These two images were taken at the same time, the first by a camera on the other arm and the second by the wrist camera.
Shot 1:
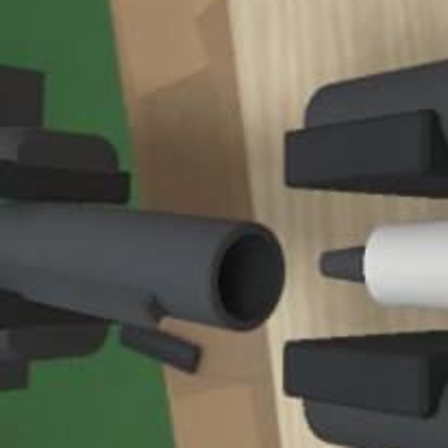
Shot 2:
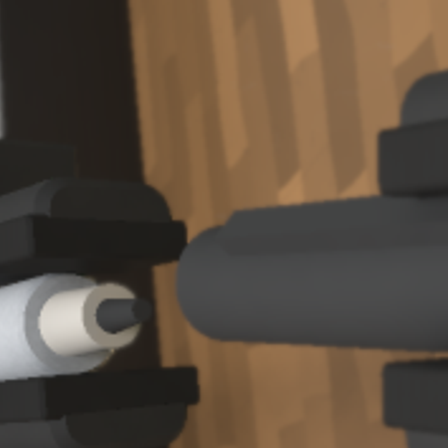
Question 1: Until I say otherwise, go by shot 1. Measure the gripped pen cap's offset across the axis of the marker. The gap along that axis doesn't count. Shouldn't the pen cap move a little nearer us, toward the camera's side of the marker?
Yes
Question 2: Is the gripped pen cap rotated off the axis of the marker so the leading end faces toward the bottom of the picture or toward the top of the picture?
Down
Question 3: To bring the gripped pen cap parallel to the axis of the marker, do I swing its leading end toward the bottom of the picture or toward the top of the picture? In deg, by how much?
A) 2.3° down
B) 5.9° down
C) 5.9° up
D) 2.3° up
C
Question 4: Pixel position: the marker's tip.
(327, 264)
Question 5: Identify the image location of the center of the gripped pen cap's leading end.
(249, 277)
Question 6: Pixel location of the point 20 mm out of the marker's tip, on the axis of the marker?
(189, 264)
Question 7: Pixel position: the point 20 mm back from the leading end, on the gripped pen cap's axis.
(136, 259)
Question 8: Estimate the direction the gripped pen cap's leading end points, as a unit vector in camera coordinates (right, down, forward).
[0.73, 0.12, -0.68]
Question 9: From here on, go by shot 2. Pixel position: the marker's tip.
(142, 309)
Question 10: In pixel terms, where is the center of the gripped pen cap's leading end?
(224, 283)
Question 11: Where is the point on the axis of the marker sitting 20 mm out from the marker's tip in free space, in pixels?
(238, 290)
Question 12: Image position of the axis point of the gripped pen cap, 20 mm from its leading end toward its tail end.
(343, 281)
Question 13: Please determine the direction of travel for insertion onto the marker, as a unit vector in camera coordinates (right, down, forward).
[-0.64, 0.09, 0.76]
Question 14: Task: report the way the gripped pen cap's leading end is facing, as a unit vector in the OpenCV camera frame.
[-0.66, -0.02, 0.76]
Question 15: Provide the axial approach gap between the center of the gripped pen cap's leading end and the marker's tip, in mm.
13.3
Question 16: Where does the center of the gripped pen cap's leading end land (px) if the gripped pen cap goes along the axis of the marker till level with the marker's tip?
(162, 296)
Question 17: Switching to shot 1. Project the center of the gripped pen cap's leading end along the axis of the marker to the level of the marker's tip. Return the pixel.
(344, 279)
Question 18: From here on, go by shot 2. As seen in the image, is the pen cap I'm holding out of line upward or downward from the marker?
upward
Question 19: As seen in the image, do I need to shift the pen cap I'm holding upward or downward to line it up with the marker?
downward
